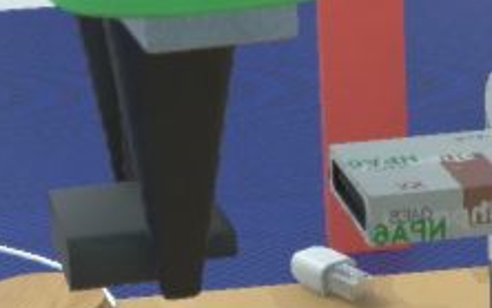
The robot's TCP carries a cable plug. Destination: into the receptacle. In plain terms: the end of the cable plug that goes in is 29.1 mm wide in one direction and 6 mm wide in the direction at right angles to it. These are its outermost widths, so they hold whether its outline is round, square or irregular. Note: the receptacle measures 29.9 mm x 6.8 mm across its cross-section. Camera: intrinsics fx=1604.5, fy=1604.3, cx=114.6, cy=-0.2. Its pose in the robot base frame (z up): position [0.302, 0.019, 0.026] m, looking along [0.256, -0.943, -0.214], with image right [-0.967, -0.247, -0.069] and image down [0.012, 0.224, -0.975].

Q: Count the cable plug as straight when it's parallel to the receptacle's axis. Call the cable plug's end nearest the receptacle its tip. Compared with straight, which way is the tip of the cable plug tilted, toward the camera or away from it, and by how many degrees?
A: Away from the camera, 3°
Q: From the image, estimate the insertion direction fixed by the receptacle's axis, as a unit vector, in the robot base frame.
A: [-0.94, -0.34, 0.00]
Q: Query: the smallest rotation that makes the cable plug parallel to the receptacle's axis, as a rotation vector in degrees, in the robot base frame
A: [0, 0, -4]
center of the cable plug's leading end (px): (220, 219)
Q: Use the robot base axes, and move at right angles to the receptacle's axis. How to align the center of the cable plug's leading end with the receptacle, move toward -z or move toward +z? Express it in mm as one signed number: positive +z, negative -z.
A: 3
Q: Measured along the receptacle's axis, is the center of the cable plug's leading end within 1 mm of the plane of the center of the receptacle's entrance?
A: no
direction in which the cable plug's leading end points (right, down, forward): [0.99, -0.10, 0.14]
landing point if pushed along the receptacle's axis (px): (349, 206)
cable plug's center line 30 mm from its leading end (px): (71, 238)
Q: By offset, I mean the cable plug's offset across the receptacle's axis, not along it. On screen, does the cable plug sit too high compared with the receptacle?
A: No
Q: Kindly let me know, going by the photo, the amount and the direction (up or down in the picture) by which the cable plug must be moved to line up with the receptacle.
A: Up, 3 mm
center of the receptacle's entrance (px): (348, 193)
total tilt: 4°
